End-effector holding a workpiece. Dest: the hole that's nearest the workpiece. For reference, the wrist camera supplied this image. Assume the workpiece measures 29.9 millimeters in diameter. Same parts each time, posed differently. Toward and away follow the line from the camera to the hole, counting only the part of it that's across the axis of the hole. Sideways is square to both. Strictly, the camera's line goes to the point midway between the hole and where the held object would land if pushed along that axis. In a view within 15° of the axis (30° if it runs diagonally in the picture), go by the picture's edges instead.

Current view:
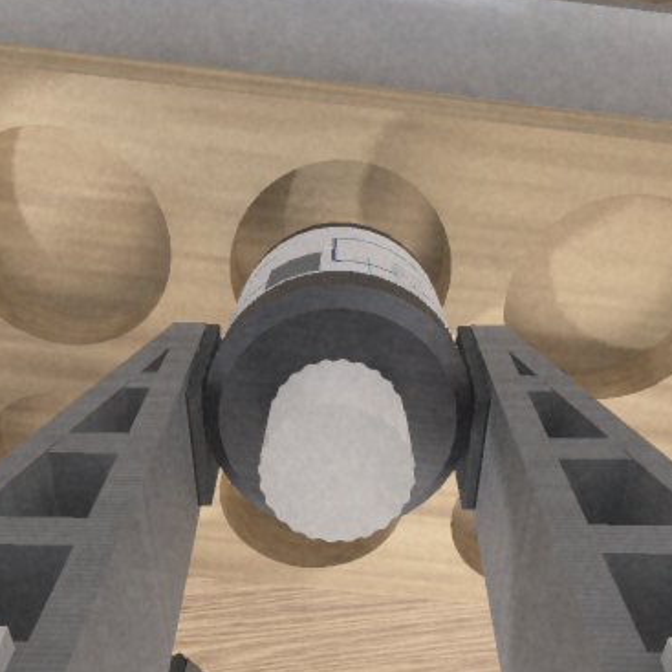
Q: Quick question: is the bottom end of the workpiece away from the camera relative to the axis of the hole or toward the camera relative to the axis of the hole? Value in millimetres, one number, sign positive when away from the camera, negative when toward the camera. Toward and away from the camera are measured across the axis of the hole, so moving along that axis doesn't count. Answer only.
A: 4
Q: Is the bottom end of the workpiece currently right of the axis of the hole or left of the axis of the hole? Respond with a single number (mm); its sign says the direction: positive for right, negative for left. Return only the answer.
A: 0
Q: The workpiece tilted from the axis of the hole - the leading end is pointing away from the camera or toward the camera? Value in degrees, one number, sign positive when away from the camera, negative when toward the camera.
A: 7
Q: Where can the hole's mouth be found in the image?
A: [340, 274]
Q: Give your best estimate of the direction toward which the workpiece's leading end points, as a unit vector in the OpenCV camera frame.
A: [0.03, -0.43, 0.90]

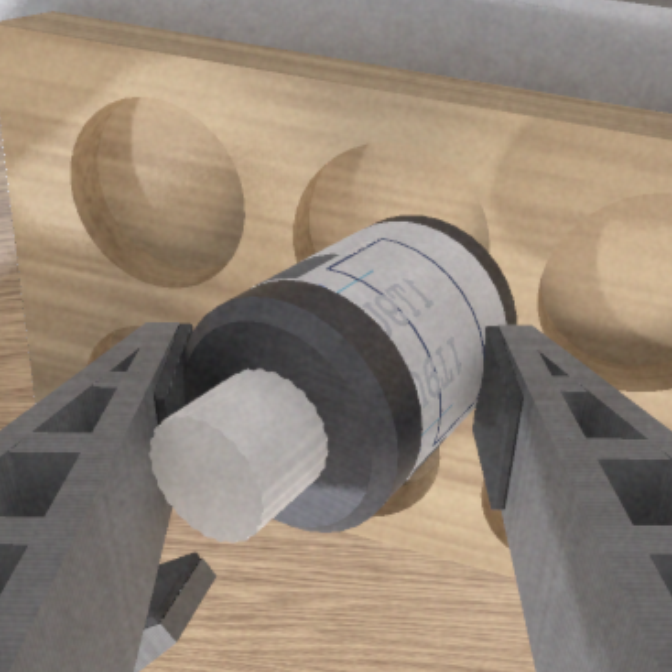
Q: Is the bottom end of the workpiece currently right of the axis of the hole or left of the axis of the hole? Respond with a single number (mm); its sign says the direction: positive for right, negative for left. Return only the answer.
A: 10
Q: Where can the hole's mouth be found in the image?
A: [388, 246]
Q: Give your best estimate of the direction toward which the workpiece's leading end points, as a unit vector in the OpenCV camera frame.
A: [0.54, -0.45, 0.71]

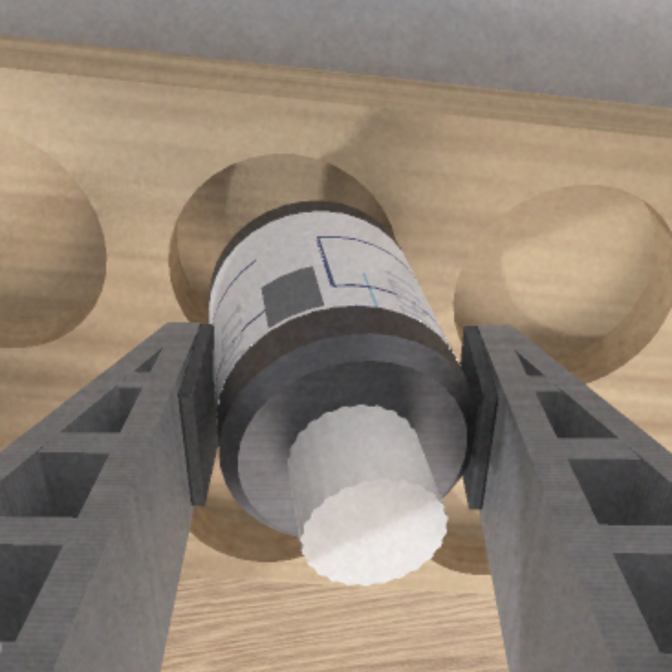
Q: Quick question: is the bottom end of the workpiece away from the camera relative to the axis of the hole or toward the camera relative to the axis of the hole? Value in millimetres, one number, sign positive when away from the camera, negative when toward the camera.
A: 1
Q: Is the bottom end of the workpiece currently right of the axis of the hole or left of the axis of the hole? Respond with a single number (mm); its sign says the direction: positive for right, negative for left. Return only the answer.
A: 4
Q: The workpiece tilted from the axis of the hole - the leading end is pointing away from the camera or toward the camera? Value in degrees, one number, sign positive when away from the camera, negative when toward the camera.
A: -3
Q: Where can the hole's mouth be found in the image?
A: [284, 271]
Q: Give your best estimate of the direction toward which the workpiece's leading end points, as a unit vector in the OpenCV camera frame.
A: [-0.14, -0.62, 0.77]
